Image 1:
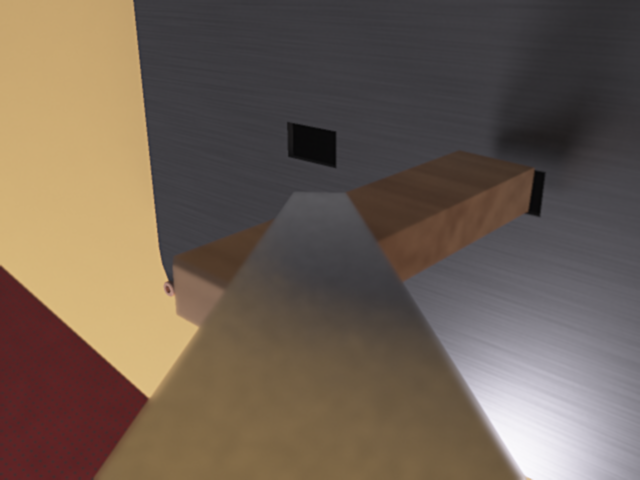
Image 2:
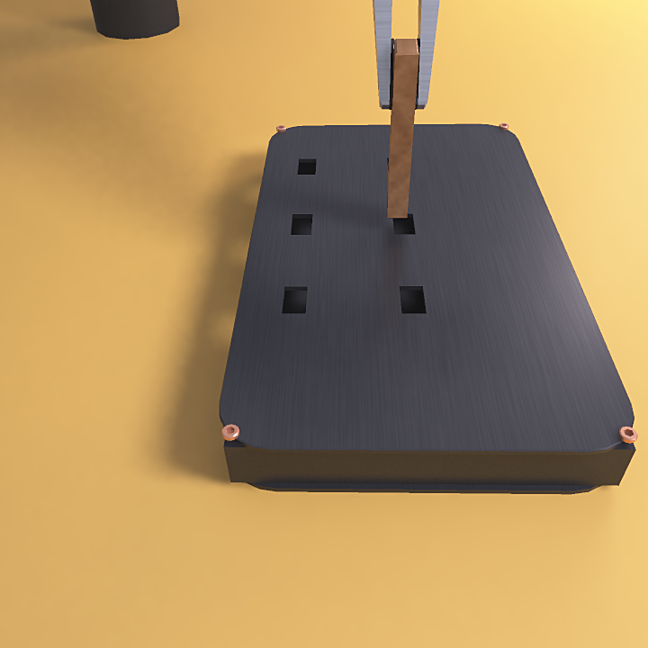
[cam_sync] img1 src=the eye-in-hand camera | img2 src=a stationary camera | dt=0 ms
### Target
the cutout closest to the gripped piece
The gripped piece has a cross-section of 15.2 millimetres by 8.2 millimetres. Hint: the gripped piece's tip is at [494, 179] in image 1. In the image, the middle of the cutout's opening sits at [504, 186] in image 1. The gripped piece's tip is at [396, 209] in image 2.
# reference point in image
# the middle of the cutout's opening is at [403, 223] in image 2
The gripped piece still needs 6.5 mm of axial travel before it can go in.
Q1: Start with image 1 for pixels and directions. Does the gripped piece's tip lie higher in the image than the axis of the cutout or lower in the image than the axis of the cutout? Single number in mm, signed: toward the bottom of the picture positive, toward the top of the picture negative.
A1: -2.1
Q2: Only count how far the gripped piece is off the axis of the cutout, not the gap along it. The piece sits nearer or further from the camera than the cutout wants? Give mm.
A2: Nearer, 2.8 mm.
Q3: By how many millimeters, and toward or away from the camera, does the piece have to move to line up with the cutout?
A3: 2.8 mm away from the camera.
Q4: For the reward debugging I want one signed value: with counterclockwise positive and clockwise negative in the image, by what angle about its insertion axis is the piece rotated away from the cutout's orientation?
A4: -2°
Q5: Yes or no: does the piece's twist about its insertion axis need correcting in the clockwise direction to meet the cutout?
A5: No
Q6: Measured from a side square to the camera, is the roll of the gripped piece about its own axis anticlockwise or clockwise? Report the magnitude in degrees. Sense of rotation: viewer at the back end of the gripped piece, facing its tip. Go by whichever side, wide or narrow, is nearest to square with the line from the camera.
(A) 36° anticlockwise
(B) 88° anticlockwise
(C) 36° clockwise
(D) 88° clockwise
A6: C
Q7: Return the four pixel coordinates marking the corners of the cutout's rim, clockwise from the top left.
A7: [469, 157], [545, 172], [540, 217], [466, 199]
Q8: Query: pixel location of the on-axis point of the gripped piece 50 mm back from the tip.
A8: [313, 262]
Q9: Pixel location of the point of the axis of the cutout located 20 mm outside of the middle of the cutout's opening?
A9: [449, 213]
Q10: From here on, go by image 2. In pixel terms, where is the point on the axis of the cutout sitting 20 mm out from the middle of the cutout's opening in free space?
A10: [406, 182]
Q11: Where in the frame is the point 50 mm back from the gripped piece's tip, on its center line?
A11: [403, 94]
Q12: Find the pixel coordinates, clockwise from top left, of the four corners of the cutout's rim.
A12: [392, 213], [412, 213], [415, 234], [394, 234]
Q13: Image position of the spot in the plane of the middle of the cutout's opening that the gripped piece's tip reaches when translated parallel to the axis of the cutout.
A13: [395, 222]
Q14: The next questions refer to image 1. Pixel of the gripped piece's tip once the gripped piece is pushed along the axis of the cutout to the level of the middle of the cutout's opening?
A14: [511, 171]
